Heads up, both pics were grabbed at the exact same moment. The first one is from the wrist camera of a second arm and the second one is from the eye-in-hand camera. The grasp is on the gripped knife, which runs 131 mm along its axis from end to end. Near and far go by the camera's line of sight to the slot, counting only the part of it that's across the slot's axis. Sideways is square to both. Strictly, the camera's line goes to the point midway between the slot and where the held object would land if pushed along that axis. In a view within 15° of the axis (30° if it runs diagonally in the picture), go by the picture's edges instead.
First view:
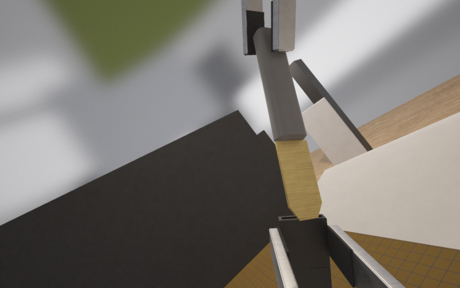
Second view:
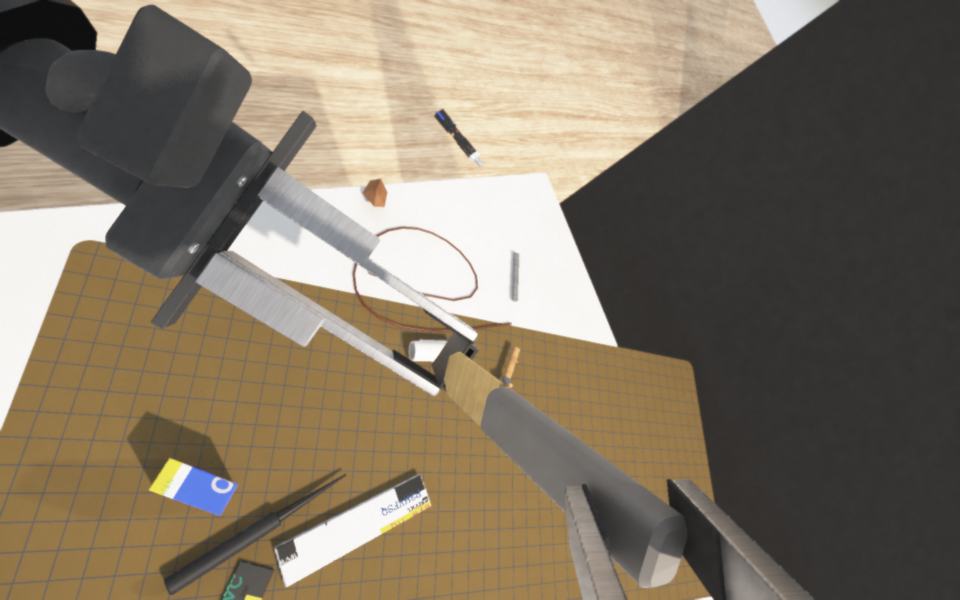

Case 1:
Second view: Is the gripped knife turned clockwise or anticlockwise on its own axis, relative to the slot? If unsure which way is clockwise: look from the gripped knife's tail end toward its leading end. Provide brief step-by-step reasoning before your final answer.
Across its leading end, its midline runs from (444, 379) to (450, 356)
Matched to the slot, that would run from (440, 378) to (454, 357)
So it's rolled about 24° anticlockwise
Answer: anticlockwise
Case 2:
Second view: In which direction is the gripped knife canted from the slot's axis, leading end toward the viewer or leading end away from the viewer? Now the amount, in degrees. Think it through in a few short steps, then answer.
Leading end at (447, 367)
50 mm back along its center line: (499, 412)
If it were straight, that would be at (461, 399)
The difference has a component of 32.5 px away from the viewer
At about 2.41 px/mm, that's 32.5 / 2.41 = 13.5 mm
Its tail end leans asin(13.5 / 50) = 16° that way, so its leading end points toward the viewer
Answer: toward, 16°
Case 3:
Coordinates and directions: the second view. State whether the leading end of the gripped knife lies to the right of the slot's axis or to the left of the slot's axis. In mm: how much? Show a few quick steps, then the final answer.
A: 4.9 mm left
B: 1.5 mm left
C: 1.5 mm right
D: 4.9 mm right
Leading end at (447, 367), slot at (458, 368)
Gap along the axis ≈ 0.8 mm
Pushed straight in, it lands at (447, 367)
Its miss has a component of 9.9 px to the left
Scale that way ≈ 2.01 px/mm
Offset = 9.9 / 2.01 = 4.9 mm
Answer: A
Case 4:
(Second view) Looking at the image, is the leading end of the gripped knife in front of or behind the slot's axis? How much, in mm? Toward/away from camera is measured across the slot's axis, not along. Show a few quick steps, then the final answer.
The second view: leading end at (447, 367), slot at (458, 368)
The first view: leading end at (308, 219), slot at (301, 217)
Let g be the gap along the axis, d the offset away from the second view's camera, and s the offset to the right in the second view
s ≈ -4.9 mm
In the second view it looks -3.2 mm out along the axis: 0.28 g + 0.96 d + 0.04 s = -3.2
In the first view it looks -1.1 mm out along the axis: 0.92 g + 0.37 d + 0.11 s = -1.1
Solving: g = 0.7 mm, d = -3.3 mm
Answer: in front, 3.3 mm
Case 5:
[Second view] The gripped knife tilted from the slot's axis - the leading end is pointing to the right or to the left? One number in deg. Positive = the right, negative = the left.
-13
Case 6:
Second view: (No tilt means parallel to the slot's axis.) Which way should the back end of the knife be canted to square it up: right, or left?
It should be canted left.
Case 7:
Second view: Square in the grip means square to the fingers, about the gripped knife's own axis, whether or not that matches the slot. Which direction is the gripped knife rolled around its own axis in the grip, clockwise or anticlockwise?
clockwise
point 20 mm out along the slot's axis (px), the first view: (298, 183)
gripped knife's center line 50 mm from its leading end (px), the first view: (289, 135)
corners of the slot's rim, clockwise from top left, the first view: (281, 217), (320, 214), (322, 216), (282, 219)
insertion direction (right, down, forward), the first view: [0.10, 0.99, 0.05]
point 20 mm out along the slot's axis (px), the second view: (464, 379)
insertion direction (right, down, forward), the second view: [-0.17, -0.09, 0.98]
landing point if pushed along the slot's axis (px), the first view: (308, 220)
